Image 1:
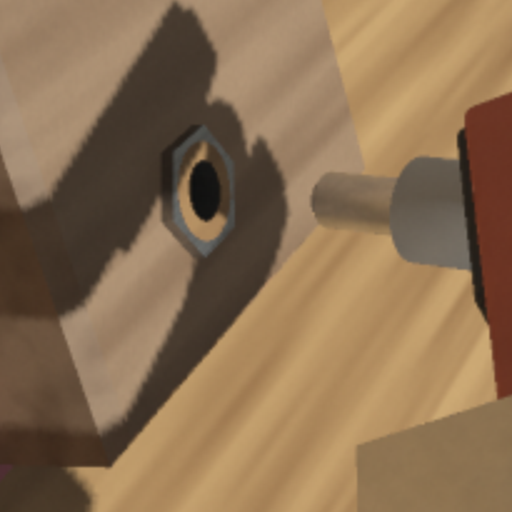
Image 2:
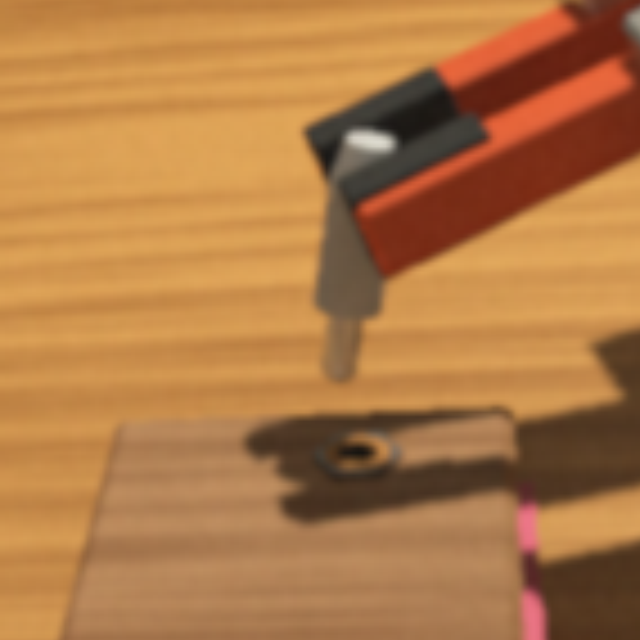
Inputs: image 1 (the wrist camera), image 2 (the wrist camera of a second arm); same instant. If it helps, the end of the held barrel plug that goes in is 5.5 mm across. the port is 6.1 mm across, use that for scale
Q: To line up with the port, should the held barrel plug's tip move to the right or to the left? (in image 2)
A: Right
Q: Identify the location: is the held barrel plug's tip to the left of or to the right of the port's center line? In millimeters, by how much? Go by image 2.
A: Left, 2.0 mm
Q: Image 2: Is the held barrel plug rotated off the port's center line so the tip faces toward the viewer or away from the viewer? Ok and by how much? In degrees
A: Toward, 3°
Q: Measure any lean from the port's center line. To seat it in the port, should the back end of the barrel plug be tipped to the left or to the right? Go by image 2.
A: left
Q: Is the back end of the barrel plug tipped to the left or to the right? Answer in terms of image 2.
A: right
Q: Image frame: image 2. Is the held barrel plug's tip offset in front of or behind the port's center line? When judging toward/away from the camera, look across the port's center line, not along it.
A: Behind
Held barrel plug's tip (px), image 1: (322, 199)
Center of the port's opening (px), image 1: (204, 190)
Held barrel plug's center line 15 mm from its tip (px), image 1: (455, 213)
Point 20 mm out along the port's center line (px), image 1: (389, 178)
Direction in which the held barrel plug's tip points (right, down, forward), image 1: [-0.81, -0.08, 0.58]
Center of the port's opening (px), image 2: (357, 452)
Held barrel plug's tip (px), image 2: (337, 376)
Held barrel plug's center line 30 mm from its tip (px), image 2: (364, 182)
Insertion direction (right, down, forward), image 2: [0.06, 0.84, 0.53]
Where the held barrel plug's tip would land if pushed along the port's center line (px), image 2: (343, 444)
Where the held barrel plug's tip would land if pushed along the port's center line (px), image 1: (221, 205)
